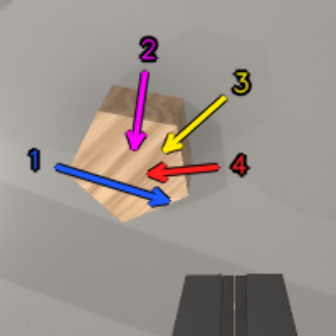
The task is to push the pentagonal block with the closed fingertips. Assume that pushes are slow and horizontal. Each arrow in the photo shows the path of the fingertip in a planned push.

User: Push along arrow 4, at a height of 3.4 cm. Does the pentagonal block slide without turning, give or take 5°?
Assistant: No.
